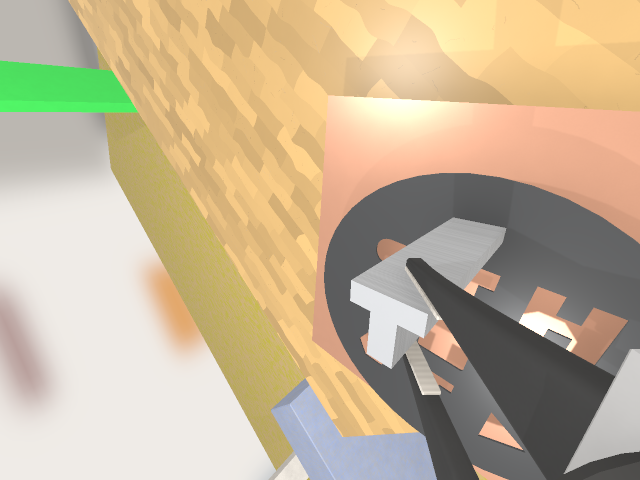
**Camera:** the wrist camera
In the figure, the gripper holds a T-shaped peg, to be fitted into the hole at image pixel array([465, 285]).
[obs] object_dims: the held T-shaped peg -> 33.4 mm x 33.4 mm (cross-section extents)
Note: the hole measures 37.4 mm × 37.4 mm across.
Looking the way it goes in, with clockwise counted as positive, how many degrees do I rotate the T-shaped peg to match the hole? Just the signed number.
+6
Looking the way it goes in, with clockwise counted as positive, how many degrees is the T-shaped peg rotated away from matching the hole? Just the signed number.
-6
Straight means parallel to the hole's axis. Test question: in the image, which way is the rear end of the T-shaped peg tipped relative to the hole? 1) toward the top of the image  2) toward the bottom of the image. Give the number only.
1
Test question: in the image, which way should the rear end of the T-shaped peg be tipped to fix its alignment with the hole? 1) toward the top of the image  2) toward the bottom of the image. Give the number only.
2
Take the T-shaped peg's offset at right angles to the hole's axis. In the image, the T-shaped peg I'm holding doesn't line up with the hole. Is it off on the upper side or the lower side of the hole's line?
upper
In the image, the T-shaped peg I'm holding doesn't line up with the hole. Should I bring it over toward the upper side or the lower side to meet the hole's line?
lower
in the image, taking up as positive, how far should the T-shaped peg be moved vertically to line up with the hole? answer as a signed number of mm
-37.0 mm
